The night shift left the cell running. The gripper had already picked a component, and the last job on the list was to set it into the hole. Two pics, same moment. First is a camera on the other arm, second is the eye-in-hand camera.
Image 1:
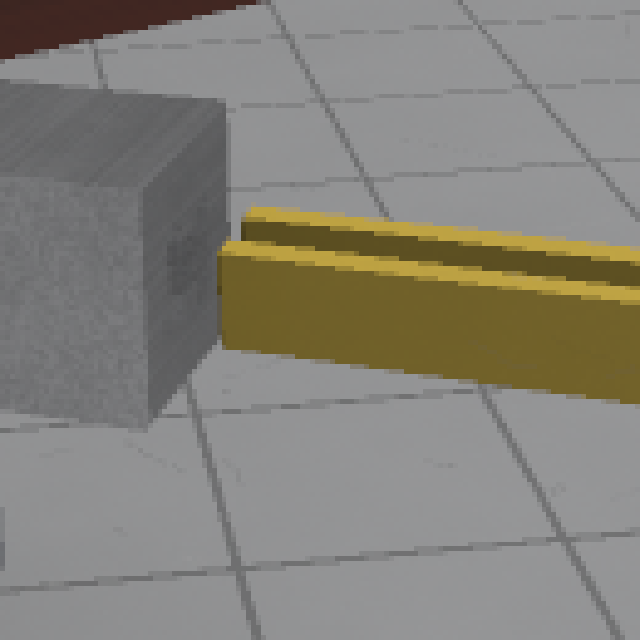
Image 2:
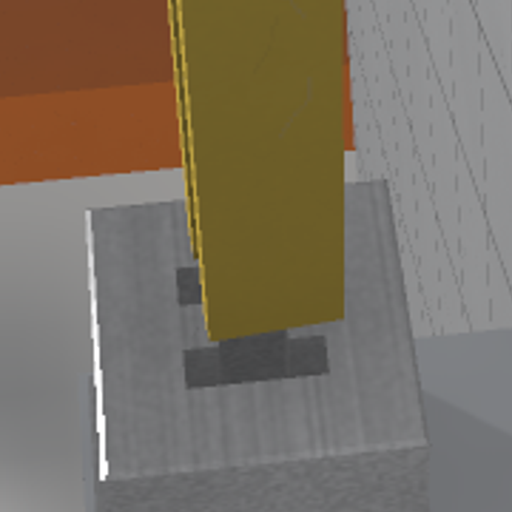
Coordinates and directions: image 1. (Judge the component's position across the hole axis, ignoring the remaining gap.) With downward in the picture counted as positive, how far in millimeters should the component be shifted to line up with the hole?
-1 mm
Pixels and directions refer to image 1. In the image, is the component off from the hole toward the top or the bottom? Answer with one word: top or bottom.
bottom
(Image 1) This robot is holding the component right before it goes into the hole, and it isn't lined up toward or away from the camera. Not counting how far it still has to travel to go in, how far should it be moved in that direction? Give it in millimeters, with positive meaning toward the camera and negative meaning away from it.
+1 mm
